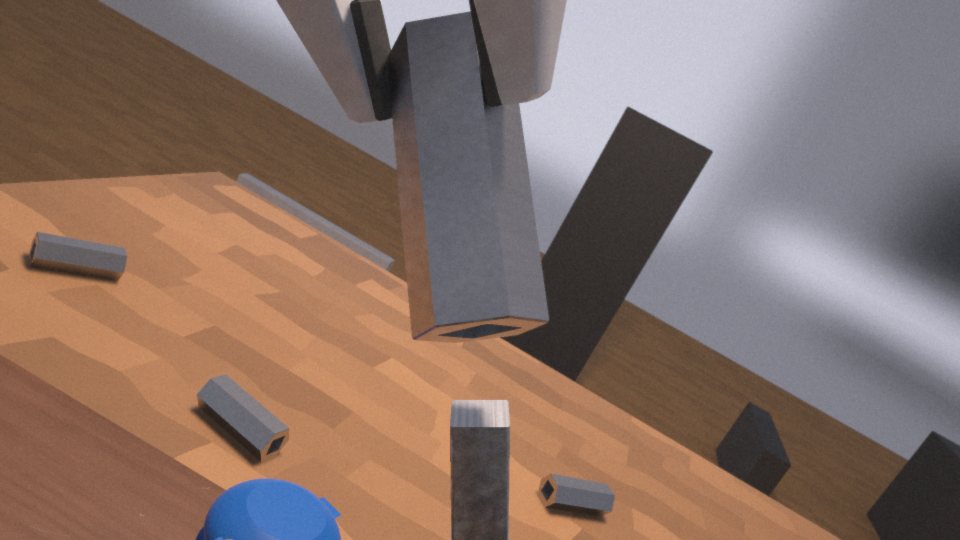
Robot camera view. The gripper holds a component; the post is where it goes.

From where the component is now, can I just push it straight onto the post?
No. Tilt the component's tail end 6° right and 30° closer to the camera, pivoting on its leading end. Turn it 35° counterclockwise, as seen from its tail end. Shift the component 2 mm farther from the camera. Then push it straight on.
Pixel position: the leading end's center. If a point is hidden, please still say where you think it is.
(480, 331)
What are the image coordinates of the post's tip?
(480, 412)
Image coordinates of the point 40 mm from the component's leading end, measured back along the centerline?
(453, 96)
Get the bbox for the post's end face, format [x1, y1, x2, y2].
[449, 399, 510, 427]
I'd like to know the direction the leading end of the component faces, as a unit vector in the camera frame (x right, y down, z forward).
[0.11, 0.97, -0.24]
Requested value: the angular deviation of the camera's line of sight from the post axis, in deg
63°
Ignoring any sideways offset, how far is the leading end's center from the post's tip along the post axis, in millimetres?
15 mm
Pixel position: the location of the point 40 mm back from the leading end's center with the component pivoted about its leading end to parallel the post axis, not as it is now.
(480, 60)
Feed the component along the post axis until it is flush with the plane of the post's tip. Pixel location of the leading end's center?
(480, 418)
